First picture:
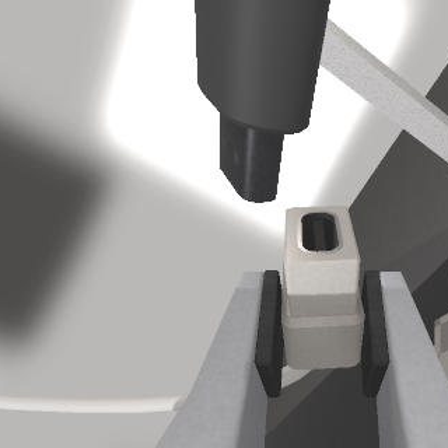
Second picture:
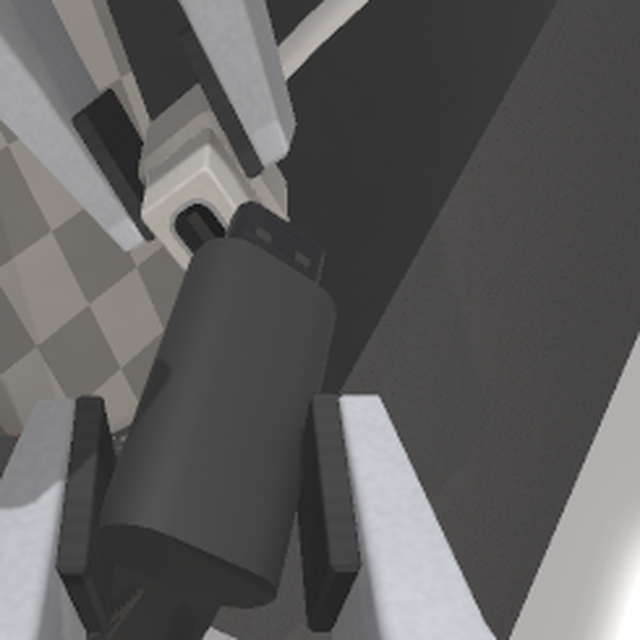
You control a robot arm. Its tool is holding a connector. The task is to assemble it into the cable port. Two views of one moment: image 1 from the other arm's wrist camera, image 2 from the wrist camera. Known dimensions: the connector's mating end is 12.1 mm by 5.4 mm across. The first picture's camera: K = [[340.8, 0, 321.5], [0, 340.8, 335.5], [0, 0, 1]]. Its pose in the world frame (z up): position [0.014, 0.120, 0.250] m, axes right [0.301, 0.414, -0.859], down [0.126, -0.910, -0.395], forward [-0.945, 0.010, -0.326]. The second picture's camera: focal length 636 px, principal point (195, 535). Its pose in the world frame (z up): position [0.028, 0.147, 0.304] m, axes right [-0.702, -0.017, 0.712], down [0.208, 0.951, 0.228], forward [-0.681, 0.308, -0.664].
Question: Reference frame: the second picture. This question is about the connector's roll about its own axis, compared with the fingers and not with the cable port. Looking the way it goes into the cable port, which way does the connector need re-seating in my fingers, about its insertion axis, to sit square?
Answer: Counterclockwise
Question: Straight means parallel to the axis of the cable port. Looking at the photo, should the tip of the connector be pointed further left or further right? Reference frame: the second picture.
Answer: It should be pointed further left.
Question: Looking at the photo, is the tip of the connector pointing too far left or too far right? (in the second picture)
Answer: It's pointing too far right.
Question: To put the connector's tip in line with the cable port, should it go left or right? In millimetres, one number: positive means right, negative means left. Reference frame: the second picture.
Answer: -8
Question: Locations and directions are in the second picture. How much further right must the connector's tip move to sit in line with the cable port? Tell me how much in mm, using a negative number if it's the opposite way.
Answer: -8
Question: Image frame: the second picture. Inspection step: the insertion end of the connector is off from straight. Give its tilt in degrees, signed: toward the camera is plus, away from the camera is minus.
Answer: 7°
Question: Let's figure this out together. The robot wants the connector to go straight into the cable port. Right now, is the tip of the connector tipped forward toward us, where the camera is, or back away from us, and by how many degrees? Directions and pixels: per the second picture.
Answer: Forward toward us, 7 degrees.
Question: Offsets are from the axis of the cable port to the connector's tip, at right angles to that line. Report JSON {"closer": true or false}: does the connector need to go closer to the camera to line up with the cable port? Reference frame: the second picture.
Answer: {"closer": false}
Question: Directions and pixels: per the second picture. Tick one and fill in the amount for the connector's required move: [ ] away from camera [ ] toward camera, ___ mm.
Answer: Away from camera, 6 mm
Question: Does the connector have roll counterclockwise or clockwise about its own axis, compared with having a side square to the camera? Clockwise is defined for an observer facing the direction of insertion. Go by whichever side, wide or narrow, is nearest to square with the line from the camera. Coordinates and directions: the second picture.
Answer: clockwise
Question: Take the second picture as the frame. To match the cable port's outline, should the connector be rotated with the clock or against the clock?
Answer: with
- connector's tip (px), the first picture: (247, 182)
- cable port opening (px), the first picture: (319, 230)
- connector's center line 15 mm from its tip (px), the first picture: (255, 51)
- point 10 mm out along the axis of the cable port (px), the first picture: (317, 166)
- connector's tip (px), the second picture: (277, 237)
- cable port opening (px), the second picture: (212, 246)
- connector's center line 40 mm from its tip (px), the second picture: (197, 525)
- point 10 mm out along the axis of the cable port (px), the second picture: (208, 291)
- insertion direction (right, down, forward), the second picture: [0.06, -0.83, 0.56]
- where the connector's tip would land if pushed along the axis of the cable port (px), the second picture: (276, 201)
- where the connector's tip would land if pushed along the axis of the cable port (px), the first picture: (255, 233)
